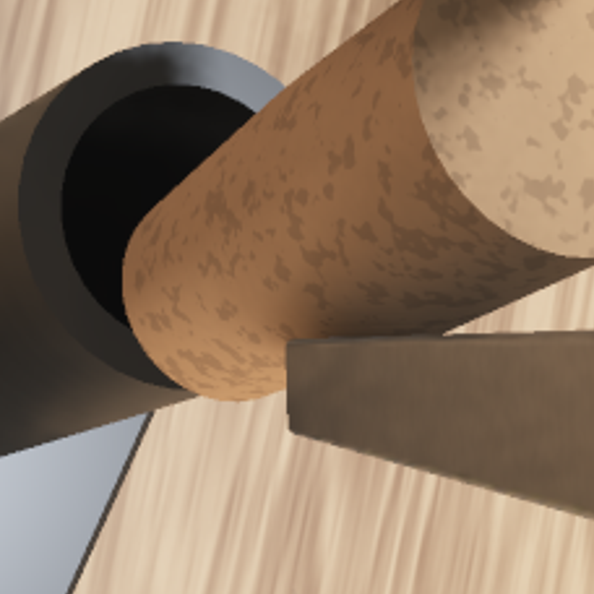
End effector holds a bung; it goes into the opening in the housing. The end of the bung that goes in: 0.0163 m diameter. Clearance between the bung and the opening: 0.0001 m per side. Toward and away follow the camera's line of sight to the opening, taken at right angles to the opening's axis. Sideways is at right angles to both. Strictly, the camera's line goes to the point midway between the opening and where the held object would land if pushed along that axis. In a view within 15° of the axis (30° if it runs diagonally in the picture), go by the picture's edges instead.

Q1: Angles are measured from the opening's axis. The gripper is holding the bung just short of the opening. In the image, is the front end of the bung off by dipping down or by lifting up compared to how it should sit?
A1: down
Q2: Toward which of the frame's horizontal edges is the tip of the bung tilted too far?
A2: Toward the bottom edge
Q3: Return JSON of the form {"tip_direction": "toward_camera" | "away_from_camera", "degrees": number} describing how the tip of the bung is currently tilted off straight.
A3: {"tip_direction": "toward_camera", "degrees": 8}
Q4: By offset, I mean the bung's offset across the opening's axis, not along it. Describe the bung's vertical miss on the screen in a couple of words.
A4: Too far down
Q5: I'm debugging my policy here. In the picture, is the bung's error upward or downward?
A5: Downward
